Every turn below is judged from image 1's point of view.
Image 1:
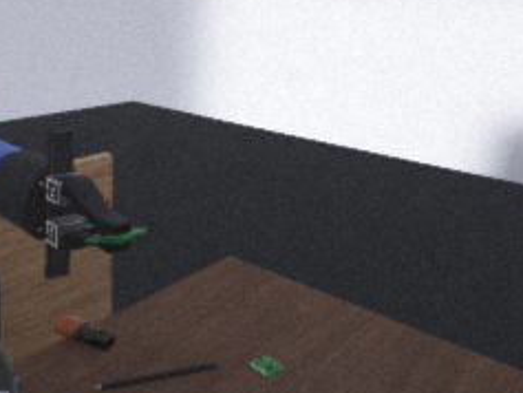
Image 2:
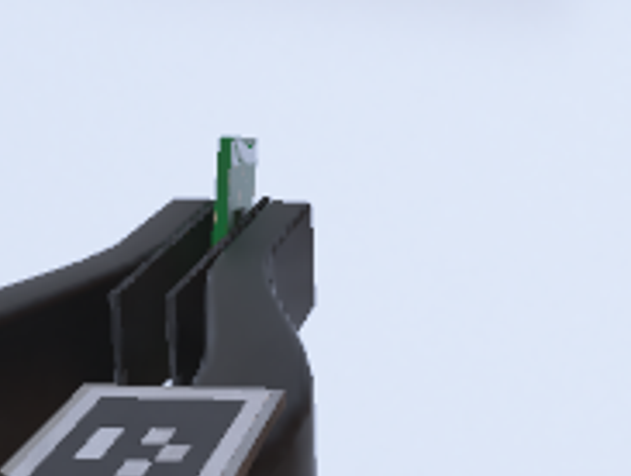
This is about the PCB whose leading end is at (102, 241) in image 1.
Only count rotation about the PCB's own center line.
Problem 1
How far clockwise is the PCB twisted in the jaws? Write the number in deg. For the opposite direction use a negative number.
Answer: -13
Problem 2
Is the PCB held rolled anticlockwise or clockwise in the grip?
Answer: Anticlockwise
